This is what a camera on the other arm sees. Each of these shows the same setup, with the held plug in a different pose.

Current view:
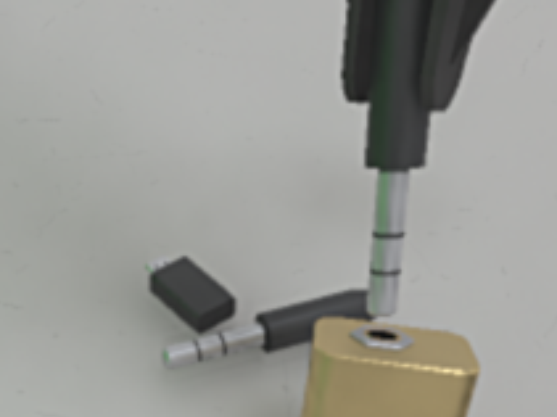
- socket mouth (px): [382, 335]
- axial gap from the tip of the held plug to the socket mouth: 5.9 mm

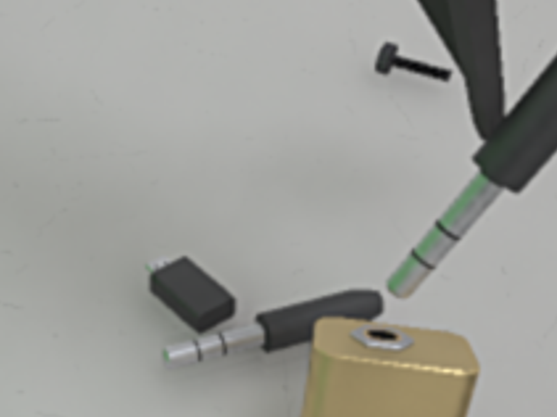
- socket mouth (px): [382, 335]
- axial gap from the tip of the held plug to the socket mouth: 9.2 mm

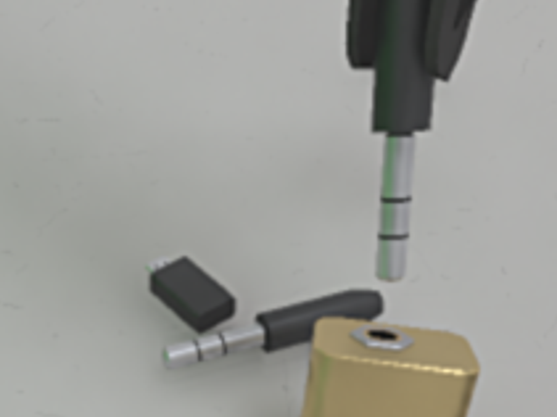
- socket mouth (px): [382, 335]
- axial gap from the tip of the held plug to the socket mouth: 11.7 mm

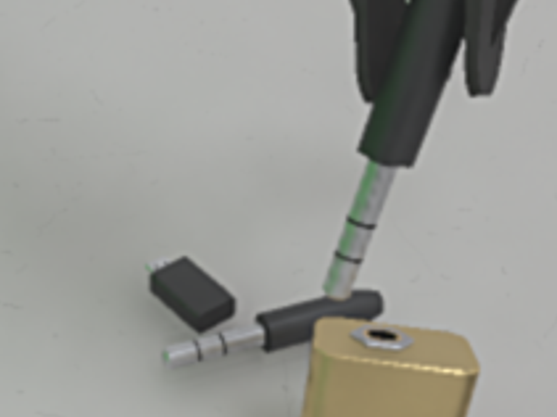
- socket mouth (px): [382, 335]
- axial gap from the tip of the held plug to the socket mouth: 7.5 mm

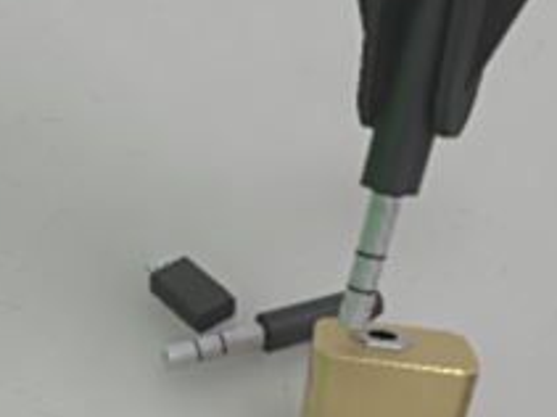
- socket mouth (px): [382, 335]
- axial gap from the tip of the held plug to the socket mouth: 1.7 mm

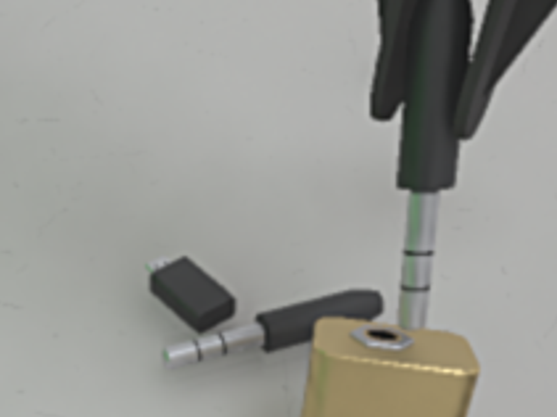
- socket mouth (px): [382, 335]
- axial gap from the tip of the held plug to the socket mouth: 1.6 mm

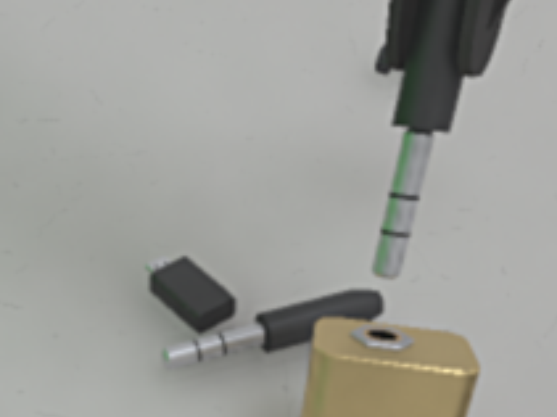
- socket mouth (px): [382, 335]
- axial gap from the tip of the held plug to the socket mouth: 12.1 mm

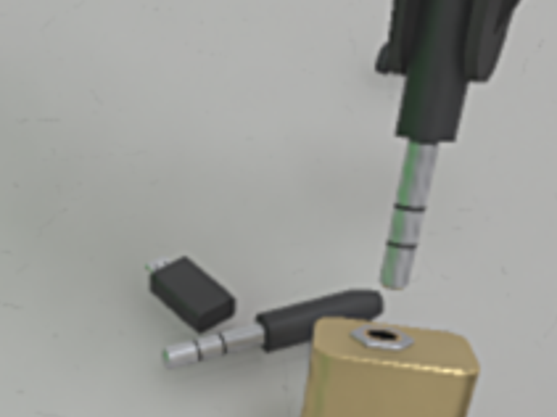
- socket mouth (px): [382, 335]
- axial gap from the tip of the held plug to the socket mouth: 11.0 mm
